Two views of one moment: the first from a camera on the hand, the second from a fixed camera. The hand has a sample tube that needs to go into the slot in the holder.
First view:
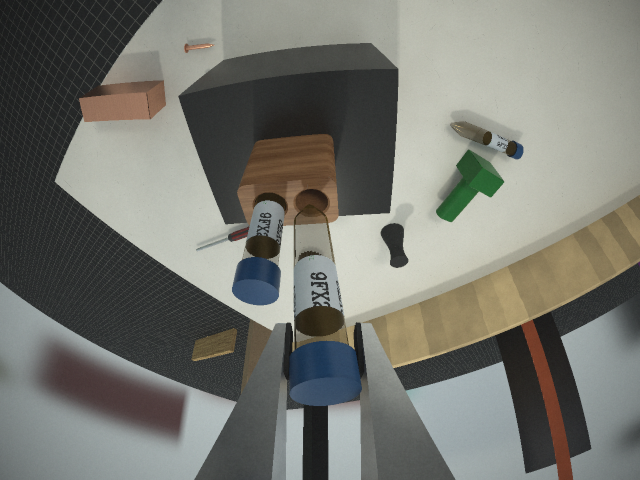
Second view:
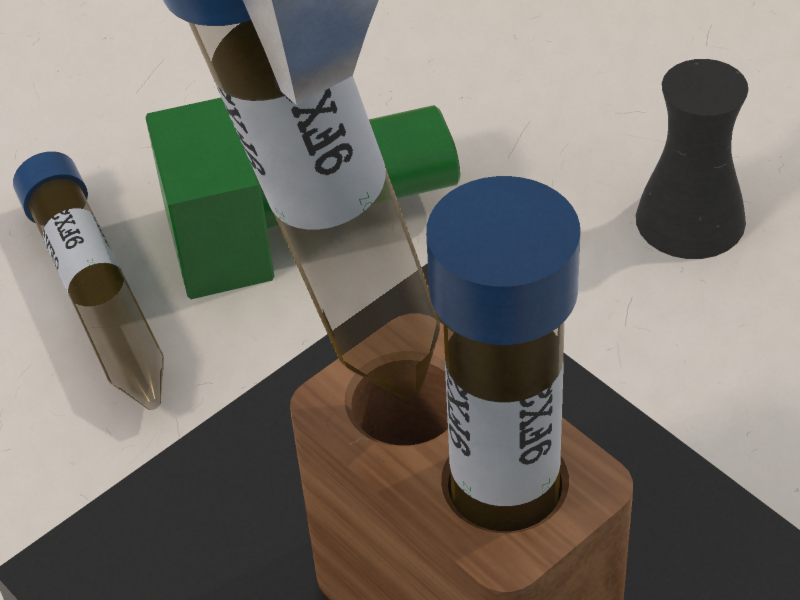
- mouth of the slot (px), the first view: (311, 203)
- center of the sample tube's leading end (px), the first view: (309, 207)
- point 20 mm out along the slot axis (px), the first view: (311, 224)
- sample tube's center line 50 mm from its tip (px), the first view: (313, 257)
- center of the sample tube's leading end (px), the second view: (409, 388)
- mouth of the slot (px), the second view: (405, 397)
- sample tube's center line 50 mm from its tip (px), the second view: (343, 224)
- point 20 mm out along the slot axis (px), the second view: (400, 332)
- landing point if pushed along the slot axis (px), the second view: (410, 401)
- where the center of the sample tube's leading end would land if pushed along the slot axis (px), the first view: (309, 203)
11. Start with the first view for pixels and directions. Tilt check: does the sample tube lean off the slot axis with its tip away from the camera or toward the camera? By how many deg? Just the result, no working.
away, 10°
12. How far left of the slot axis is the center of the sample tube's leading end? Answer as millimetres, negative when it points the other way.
1.3
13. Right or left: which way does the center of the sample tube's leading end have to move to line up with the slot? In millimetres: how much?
right, 1.3 mm
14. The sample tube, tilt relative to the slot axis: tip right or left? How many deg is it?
left, 4°
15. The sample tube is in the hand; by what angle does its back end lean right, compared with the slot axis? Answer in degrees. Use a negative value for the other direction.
4
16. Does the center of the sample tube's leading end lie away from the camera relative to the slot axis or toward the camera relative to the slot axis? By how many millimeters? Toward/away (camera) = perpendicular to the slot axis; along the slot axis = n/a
away, 0.2 mm
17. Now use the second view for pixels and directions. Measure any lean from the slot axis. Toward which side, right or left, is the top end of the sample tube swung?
left
